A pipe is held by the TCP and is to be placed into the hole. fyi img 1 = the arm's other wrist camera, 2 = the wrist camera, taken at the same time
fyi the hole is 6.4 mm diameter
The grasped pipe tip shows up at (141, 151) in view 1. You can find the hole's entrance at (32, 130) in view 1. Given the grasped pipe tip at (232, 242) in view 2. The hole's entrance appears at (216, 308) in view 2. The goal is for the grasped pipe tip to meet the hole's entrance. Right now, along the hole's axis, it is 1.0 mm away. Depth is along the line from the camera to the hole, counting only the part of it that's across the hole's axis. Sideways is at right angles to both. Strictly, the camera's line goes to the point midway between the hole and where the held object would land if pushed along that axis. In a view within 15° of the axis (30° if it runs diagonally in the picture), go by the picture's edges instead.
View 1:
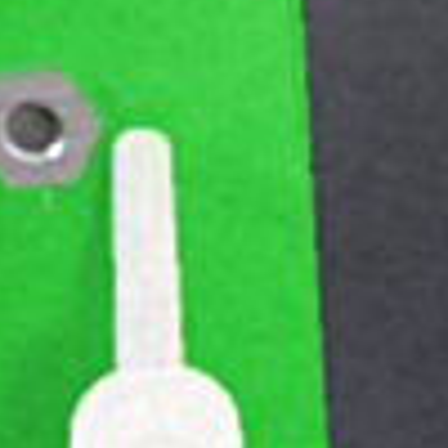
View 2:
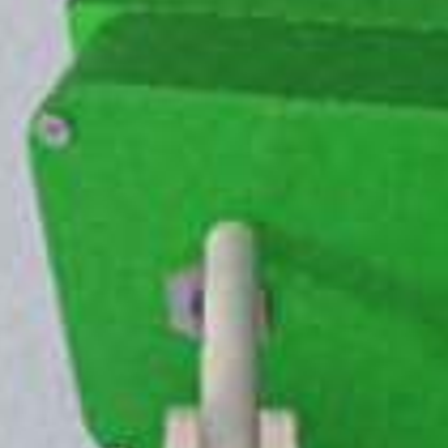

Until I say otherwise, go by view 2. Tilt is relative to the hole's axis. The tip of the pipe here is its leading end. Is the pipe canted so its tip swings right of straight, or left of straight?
Left
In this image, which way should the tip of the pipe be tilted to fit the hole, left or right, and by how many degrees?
Right, 13.2 degrees
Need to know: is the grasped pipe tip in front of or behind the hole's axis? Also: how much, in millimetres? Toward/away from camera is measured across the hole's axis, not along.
11.7 mm in front
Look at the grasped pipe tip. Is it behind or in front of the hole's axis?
In front
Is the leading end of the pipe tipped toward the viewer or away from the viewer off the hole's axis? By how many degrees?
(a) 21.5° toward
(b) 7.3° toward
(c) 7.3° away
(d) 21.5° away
c
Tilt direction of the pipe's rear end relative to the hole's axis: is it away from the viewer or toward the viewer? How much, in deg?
7.3° toward
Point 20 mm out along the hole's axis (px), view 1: (13, 225)
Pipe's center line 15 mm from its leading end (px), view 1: (145, 252)
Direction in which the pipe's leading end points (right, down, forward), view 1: [-0.02, -0.77, 0.64]
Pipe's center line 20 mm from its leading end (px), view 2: (231, 346)
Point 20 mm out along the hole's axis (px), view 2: (170, 413)
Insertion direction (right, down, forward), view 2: [0.23, -0.66, 0.71]
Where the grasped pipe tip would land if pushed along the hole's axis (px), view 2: (234, 237)
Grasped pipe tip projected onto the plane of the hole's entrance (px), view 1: (141, 146)
